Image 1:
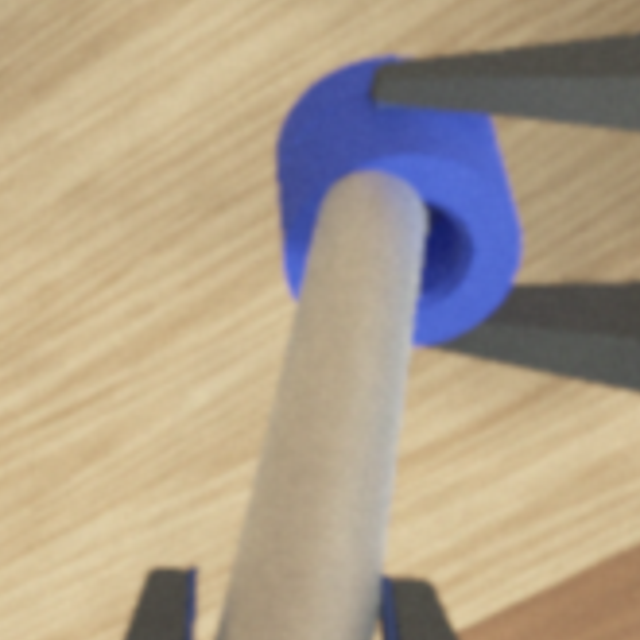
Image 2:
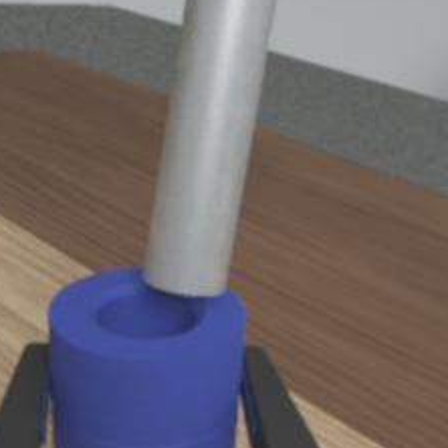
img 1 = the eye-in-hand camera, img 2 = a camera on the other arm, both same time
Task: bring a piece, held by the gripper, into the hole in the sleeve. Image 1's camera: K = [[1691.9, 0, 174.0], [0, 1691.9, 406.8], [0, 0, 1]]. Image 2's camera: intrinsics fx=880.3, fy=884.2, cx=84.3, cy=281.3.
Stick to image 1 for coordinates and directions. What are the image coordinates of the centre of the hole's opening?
(402, 256)

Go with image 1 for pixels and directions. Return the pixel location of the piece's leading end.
(372, 219)

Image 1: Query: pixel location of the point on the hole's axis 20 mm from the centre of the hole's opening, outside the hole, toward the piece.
(418, 352)

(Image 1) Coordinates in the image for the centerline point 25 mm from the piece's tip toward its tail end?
(355, 309)

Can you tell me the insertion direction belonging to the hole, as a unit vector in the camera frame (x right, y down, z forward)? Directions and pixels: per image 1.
[0.00, -0.66, 0.75]

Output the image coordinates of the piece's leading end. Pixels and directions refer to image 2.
(183, 283)

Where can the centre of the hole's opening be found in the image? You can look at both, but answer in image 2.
(145, 309)

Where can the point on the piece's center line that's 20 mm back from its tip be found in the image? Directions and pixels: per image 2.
(203, 163)

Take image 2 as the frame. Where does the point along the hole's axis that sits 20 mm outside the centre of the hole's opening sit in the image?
(147, 191)

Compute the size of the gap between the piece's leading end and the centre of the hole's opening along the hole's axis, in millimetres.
2

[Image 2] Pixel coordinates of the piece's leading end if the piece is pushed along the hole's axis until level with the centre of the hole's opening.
(183, 293)

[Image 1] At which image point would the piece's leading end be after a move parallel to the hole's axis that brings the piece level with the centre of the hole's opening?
(371, 212)

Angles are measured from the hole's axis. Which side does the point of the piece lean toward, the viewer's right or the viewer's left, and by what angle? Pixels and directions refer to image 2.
The viewer's left, 7°

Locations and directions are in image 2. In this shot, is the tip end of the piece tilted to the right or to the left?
It's tilted to the left.

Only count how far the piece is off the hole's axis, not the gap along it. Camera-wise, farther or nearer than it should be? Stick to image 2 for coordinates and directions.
Farther

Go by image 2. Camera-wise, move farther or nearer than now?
Nearer

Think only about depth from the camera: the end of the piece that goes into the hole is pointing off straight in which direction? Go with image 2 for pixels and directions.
Toward the camera

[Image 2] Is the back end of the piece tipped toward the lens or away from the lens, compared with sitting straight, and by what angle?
Away from the lens, 12°

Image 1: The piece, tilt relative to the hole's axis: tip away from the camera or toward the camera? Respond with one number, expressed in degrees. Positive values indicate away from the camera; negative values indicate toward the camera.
12

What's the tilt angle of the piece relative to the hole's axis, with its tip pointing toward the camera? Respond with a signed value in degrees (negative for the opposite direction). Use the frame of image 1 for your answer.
-12
